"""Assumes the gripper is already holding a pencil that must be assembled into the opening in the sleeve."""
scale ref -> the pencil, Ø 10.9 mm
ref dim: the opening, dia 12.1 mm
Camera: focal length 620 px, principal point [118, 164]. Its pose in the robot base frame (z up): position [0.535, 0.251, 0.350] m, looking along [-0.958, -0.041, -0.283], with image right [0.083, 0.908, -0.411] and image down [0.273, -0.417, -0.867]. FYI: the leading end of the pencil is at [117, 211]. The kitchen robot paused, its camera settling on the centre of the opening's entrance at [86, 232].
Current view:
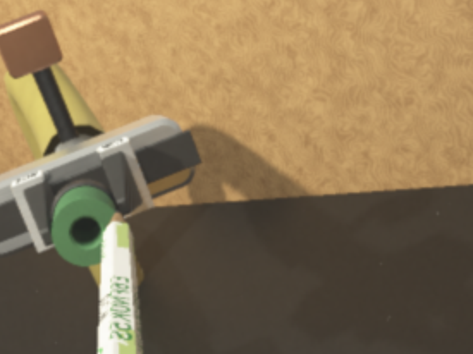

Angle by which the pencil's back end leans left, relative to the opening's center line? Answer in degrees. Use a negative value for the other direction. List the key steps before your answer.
Leading end at [117, 211]
50 mm back along its center line: [118, 264]
If it were straight, that would be at [128, 243]
The difference has a component of 9.5 px left
At about 3.12 px/mm, that's 9.5 / 3.12 = 3.0 mm
Its back end leans asin(3.0 / 50) = 3° that way, so its leading end points right
Final answer: 3
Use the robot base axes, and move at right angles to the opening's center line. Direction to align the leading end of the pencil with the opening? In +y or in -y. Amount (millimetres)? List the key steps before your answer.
Move right ≈ -12.3 mm, along [0.01, 0.91, -0.42]
Move down in the image ≈ 8.5 mm, along [0.14, -0.42, -0.90]
y: -12.3 × 0.91 + 8.5 × -0.42 = -14.8 mm
Final answer: -y, 14.8 mm
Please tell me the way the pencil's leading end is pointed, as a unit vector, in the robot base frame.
[-1.00, 0.06, -0.04]
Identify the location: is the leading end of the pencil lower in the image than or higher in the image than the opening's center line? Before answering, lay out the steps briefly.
Leading end at [117, 211], opening at [86, 232]
Gap along the axis ≈ 0.2 mm
Pushed straight in, it lands at [117, 211]
Its miss has a component of 20.7 px up in the image
Scale that way ≈ 2.45 px/mm
Offset = 20.7 / 2.45 = 8.4 mm
Final answer: higher
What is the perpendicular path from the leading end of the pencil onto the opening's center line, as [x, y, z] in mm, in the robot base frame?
[1.1, -14.7, -2.4]
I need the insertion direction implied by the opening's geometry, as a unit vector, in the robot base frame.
[-0.99, -0.05, -0.14]
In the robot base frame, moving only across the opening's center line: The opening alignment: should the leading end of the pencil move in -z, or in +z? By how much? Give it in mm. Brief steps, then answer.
Move right ≈ -12.3 mm, along [0.01, 0.91, -0.42]
Move down in the image ≈ 8.5 mm, along [0.14, -0.42, -0.90]
z: -12.3 × -0.42 + 8.5 × -0.9 = -2.5 mm
Final answer: -z, 2.5 mm
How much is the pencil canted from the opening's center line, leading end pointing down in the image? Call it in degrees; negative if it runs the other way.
-8
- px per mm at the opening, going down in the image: 2.4
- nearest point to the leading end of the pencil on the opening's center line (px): [86, 232]
